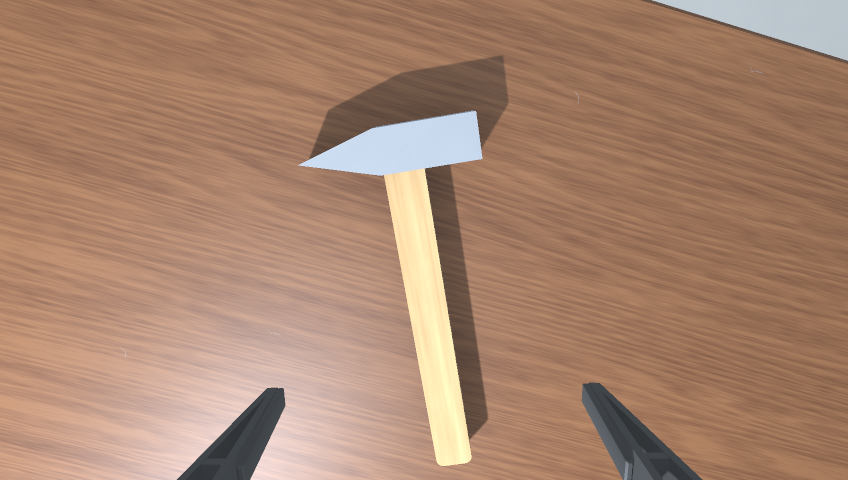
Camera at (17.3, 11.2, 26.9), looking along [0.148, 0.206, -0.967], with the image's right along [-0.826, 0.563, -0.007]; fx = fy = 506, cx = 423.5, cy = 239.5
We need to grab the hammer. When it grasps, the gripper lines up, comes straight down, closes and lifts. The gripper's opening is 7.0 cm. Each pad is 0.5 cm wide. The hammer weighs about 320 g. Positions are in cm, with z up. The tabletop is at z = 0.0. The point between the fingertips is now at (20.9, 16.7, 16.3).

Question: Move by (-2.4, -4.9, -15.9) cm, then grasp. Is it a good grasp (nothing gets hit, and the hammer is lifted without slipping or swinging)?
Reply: No.

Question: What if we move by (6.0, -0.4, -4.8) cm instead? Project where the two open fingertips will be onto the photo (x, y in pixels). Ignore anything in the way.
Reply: (178, 398) and (381, 395)

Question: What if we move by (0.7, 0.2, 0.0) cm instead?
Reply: (266, 417) and (559, 413)

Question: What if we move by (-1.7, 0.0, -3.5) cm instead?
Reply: (361, 303) and (595, 299)
